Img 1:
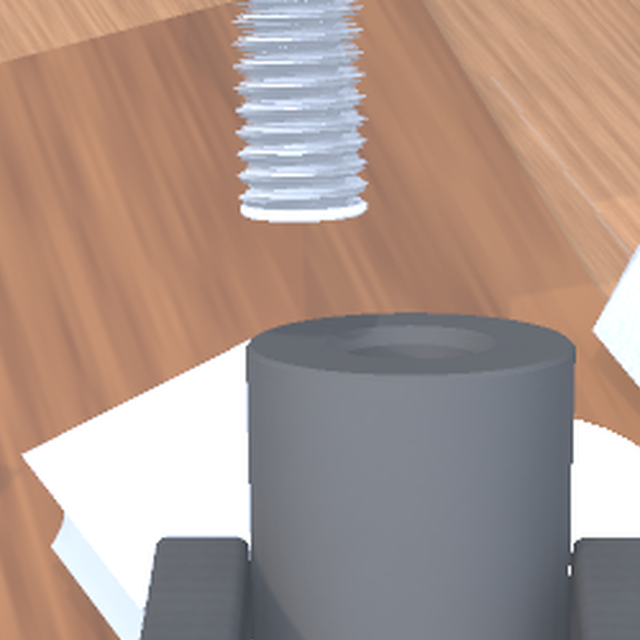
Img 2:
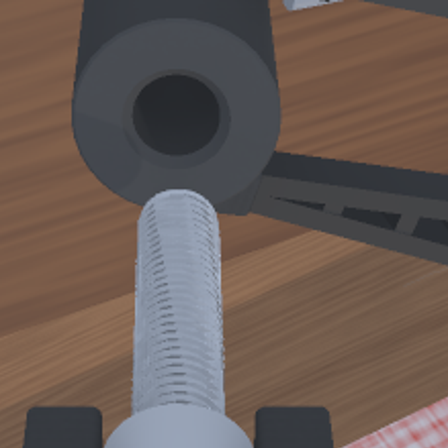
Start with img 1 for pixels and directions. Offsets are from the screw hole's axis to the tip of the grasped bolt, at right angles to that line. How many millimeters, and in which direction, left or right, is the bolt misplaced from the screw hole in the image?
8 mm, left
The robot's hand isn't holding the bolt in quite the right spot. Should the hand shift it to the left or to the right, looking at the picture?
It should shift it to the right.
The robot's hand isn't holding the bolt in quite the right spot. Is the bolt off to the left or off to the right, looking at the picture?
It's off to the left.
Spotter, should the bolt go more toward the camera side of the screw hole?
No
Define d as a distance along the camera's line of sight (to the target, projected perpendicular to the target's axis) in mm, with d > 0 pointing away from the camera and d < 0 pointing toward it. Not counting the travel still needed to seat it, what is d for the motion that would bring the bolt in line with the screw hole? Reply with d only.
3
